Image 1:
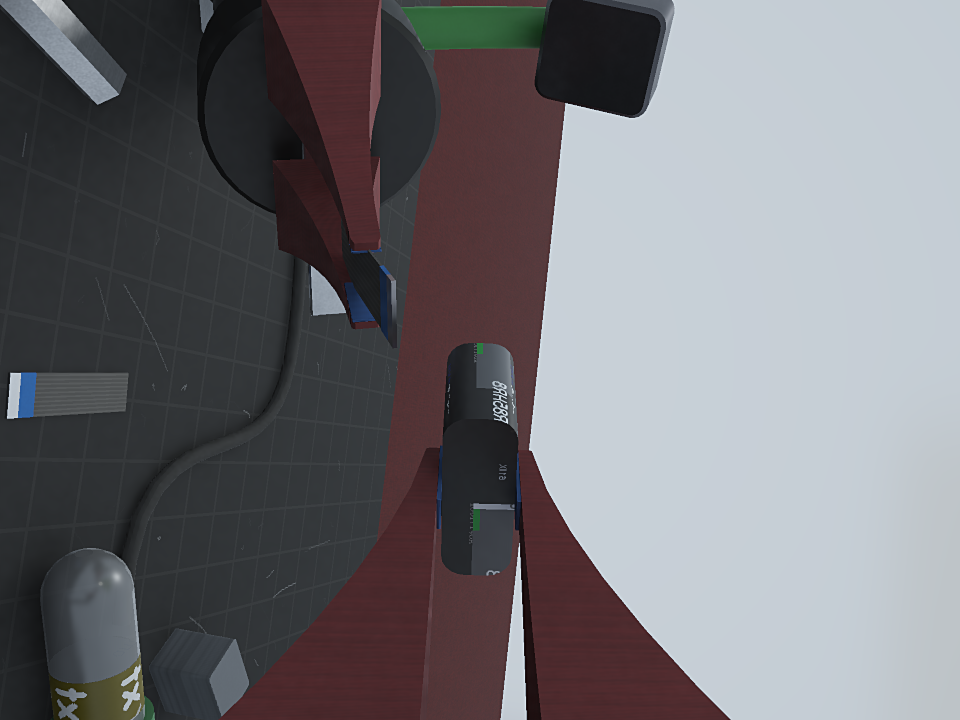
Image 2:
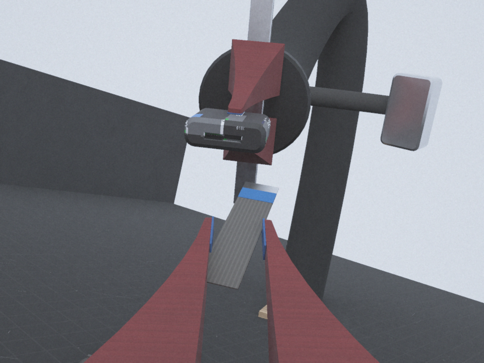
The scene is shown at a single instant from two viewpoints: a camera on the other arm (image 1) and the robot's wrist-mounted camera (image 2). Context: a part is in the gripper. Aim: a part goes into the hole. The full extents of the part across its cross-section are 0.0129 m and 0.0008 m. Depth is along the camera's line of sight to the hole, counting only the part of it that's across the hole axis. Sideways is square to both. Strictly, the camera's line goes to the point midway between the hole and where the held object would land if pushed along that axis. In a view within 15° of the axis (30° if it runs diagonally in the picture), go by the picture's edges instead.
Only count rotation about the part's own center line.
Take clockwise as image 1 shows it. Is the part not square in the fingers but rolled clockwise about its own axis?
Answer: yes

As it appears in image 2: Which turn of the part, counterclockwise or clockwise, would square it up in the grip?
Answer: clockwise

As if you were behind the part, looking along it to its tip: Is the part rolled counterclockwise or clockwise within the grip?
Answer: counterclockwise
